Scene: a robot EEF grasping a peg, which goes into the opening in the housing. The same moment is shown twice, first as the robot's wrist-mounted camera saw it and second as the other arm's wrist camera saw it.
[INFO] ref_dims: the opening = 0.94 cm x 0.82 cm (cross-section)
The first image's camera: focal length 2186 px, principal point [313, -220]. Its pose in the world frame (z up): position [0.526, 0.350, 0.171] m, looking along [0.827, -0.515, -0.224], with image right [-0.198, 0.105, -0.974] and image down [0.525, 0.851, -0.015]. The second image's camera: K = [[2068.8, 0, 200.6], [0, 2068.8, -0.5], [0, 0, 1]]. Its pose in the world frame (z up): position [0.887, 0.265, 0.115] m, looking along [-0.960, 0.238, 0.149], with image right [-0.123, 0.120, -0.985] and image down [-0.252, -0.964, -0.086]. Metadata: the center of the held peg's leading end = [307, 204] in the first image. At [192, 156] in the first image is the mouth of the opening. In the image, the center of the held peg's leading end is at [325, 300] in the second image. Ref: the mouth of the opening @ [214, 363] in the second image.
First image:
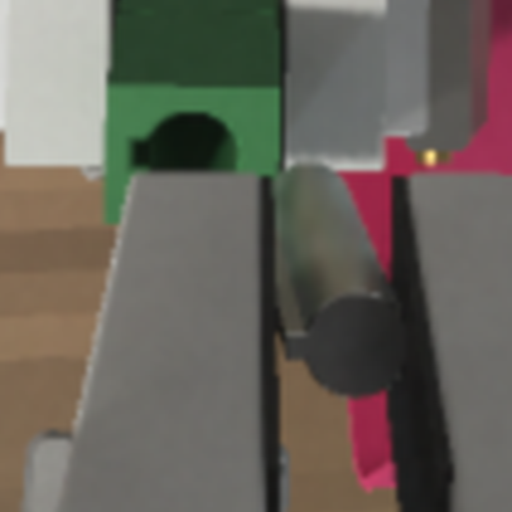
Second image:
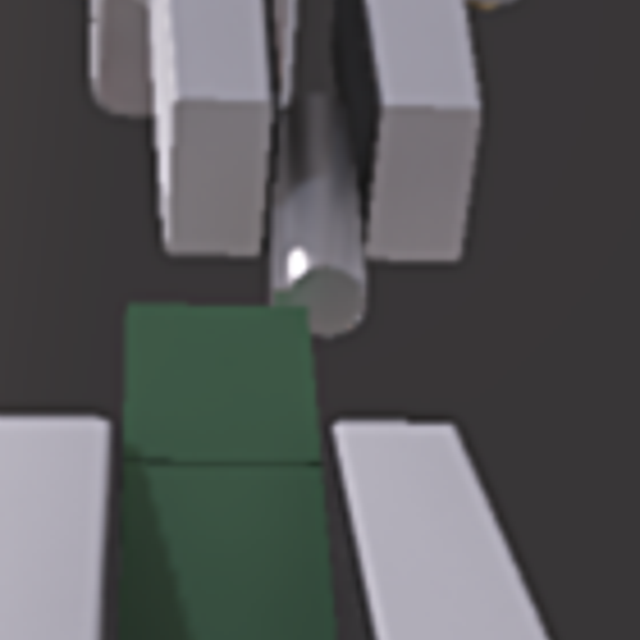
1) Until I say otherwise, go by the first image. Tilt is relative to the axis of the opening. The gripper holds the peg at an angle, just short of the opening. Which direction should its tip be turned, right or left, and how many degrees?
Right, 3 degrees

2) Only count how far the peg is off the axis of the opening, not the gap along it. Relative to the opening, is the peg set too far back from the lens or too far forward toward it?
Too far back from the lens, 1.1 mm.

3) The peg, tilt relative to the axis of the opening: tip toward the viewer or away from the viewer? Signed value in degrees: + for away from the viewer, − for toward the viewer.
11

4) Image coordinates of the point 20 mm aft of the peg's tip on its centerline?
[330, 268]

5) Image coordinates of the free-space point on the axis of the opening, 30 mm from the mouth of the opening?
[182, 322]

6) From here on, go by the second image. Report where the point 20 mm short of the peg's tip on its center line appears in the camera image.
[321, 202]

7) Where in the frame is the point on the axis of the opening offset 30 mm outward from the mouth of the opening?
[209, 157]

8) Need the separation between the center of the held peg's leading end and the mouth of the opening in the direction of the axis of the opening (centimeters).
0.76

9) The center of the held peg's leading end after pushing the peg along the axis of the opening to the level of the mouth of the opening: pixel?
[331, 357]

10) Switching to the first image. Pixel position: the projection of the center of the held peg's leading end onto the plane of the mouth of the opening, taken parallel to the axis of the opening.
[305, 167]
